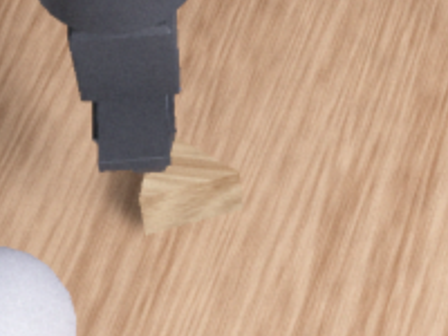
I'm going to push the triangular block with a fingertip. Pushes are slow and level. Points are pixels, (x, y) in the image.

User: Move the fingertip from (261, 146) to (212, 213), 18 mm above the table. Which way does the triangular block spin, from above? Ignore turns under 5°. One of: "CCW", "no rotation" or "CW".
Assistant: CW
